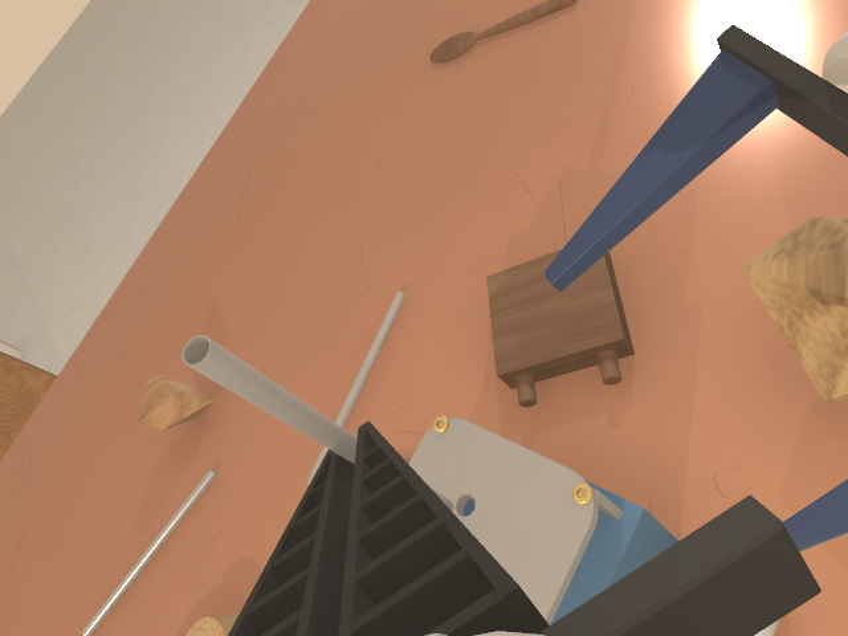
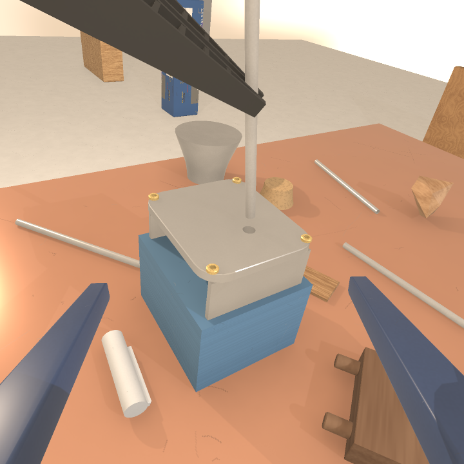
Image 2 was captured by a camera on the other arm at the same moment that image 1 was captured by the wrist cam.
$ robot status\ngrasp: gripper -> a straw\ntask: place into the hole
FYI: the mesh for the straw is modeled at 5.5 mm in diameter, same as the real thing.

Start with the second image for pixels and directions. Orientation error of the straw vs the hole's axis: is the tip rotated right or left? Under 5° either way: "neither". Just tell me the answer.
Right
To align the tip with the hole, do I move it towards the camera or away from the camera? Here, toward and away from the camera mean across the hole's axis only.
Towards
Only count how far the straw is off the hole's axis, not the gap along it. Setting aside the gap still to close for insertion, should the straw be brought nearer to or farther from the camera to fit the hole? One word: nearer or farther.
nearer
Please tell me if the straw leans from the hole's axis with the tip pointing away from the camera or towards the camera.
Away
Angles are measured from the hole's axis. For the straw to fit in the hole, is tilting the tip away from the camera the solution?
No
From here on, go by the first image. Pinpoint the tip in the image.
(445, 507)
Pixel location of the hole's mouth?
(465, 505)
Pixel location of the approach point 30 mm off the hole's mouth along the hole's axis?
(418, 479)
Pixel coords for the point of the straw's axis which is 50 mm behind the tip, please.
(383, 468)
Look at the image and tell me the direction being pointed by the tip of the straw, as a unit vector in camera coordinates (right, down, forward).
[0.35, 0.45, 0.82]
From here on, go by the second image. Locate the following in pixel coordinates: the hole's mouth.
(249, 229)
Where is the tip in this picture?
(250, 215)
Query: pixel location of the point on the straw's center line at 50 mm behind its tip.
(251, 131)
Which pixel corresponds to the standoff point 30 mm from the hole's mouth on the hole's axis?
(257, 180)
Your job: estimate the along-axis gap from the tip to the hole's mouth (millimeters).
6.4 mm
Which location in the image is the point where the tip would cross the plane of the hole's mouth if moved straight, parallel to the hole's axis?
(248, 225)
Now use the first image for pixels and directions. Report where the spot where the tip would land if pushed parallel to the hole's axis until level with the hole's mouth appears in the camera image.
(455, 512)
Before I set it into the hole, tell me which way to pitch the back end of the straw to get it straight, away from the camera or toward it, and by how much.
Away from the camera by 11°
